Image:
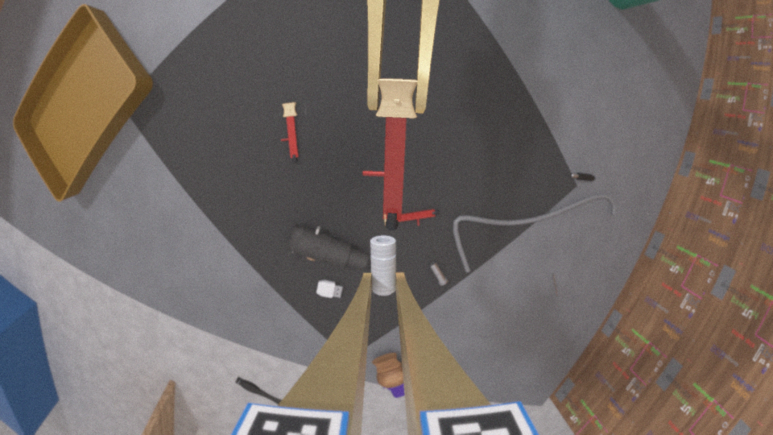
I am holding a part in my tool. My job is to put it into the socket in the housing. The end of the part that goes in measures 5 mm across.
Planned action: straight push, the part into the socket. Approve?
Not yet. Tilt the part's back end 2.2° left and 13.1° to the far side, pivoting on its tip. Move the part 3.6 mm left and 1.6 mm to the near side. Then push it straight in.
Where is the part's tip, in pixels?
[391, 227]
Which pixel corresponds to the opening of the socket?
[383, 239]
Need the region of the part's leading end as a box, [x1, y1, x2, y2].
[386, 224, 396, 230]
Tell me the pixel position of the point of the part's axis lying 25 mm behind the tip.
[394, 170]
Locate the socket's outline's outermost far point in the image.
[383, 237]
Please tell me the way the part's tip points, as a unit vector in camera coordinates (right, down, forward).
[-0.02, 0.86, 0.50]
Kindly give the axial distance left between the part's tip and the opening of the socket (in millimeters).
4.7 mm
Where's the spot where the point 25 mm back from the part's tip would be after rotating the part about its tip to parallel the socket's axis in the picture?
[391, 166]
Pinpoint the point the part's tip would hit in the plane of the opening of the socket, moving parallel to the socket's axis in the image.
[391, 238]
